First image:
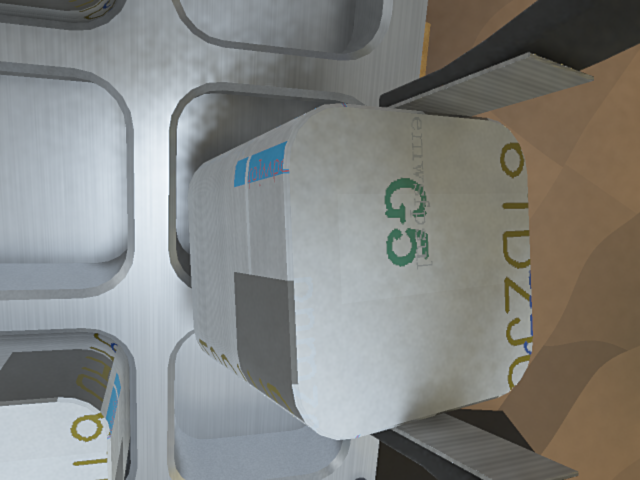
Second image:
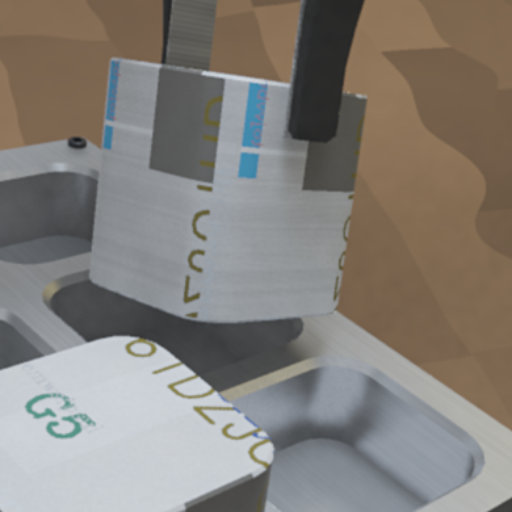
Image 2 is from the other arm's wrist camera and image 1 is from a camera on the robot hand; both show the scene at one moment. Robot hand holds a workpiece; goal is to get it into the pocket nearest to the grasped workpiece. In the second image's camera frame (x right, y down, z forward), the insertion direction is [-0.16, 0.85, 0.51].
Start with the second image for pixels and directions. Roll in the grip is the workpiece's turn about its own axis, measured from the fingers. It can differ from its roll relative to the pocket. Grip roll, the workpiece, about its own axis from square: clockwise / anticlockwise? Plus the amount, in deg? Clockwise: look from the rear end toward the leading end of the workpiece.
Anticlockwise, 7°
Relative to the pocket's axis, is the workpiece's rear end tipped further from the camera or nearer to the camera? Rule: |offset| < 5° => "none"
Further
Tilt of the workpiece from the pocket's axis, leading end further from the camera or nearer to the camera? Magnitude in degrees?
Nearer, 19°
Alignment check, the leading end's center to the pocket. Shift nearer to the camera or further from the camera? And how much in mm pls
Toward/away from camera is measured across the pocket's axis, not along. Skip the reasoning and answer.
Further, 10.2 mm
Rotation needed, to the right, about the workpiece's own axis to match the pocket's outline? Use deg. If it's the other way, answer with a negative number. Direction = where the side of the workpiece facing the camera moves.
-1
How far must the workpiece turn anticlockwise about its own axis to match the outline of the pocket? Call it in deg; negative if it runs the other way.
-1
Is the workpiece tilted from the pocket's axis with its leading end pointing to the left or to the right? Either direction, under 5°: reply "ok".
ok
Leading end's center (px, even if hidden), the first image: (287, 255)
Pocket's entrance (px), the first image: (277, 195)
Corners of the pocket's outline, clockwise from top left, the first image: (177, 85), (376, 103), (359, 285), (175, 289)
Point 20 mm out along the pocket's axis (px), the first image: (292, 208)
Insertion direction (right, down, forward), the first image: [-0.27, -0.23, 0.93]
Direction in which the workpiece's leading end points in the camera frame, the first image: [-0.48, 0.01, 0.87]
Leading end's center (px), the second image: (214, 295)
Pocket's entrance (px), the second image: (174, 308)
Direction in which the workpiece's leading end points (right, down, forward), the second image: [-0.15, 0.97, 0.21]
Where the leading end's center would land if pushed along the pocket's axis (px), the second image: (210, 332)
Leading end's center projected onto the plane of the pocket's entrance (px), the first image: (279, 244)
